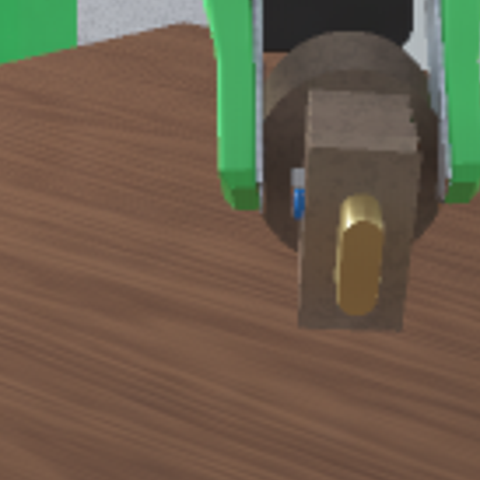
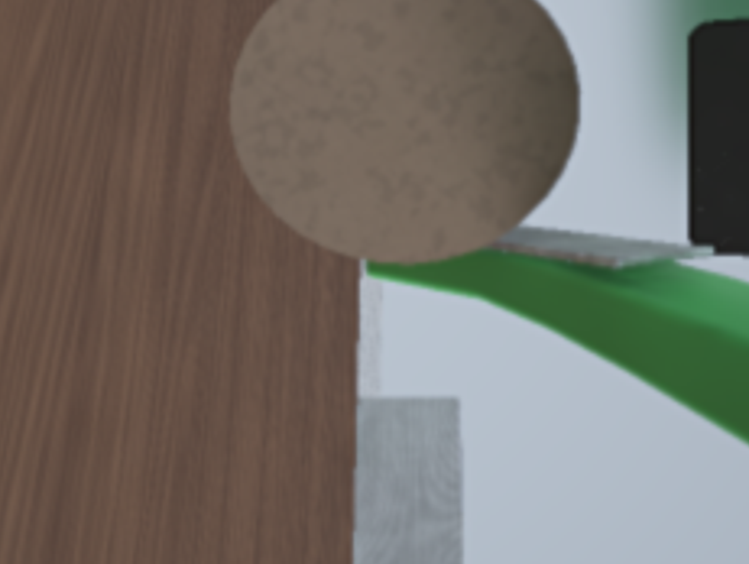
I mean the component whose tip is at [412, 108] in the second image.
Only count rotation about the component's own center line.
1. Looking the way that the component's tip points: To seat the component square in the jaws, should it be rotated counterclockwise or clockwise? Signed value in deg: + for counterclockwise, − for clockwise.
-5.0
